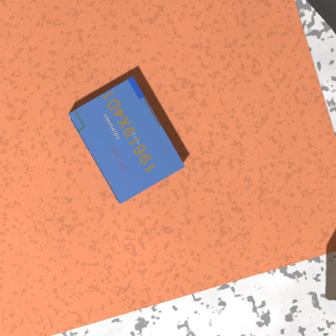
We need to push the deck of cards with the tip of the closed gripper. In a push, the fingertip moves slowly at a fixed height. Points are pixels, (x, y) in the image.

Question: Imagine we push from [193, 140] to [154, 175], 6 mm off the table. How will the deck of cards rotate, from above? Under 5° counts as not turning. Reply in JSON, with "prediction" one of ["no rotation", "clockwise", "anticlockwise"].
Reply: {"prediction": "clockwise"}
